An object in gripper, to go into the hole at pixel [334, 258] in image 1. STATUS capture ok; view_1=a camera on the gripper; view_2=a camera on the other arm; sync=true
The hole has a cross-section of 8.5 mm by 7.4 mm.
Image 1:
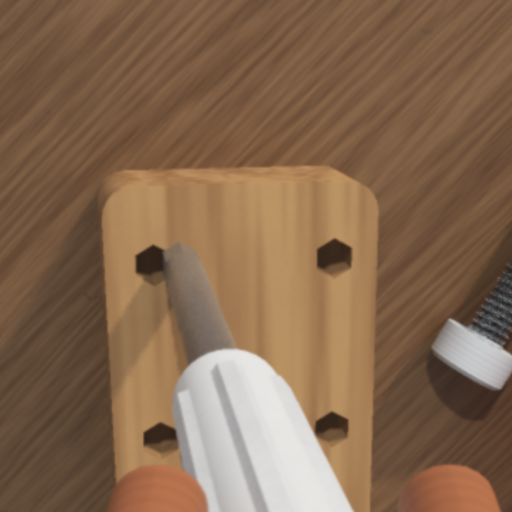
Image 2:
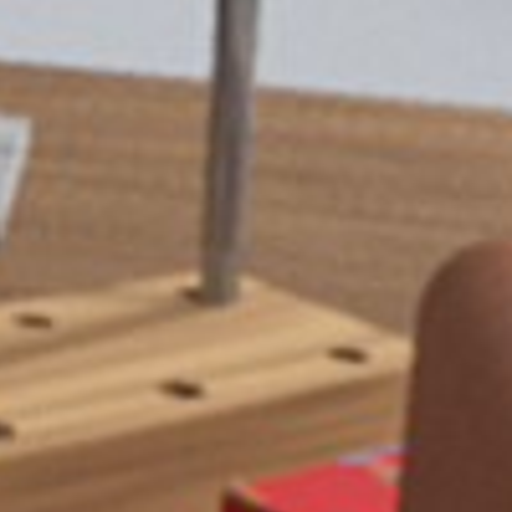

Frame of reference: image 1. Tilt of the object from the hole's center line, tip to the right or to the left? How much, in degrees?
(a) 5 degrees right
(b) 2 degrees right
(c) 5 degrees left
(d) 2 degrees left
b
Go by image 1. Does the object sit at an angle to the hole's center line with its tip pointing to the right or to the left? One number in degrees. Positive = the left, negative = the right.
-2
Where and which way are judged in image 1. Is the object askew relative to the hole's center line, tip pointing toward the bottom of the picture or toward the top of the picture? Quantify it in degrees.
Up, 1 degree
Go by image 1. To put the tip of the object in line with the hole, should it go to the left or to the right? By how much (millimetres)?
Right, 31.9 mm
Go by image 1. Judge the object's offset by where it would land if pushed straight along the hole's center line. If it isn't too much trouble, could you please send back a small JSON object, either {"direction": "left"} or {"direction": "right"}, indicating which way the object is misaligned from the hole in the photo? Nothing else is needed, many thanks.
{"direction": "left"}
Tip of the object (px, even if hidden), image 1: (179, 260)
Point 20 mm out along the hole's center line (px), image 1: (358, 279)
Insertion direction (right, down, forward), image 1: [-0.19, -0.34, 0.92]
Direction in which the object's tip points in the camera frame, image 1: [-0.16, -0.36, 0.92]
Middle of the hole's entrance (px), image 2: (348, 355)
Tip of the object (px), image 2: (218, 298)
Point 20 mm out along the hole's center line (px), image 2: (362, 238)
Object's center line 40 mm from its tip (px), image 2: (233, 77)
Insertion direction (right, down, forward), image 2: [-0.07, 0.97, 0.24]
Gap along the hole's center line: 0.3 mm
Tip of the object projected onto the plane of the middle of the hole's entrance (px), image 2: (218, 300)
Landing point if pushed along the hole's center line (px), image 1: (179, 260)
